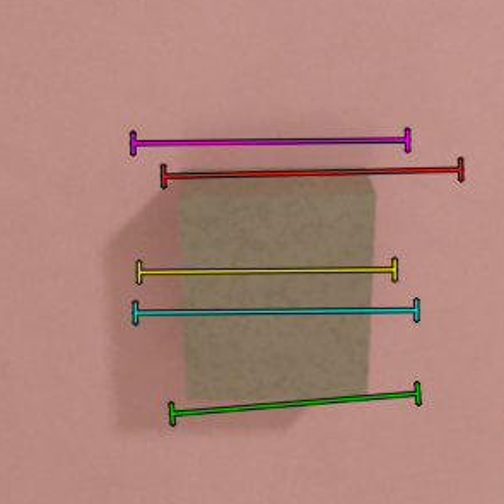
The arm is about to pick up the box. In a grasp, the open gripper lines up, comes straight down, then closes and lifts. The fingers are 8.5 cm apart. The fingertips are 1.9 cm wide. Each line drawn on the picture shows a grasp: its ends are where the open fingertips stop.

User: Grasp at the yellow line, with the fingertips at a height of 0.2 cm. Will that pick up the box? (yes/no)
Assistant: yes
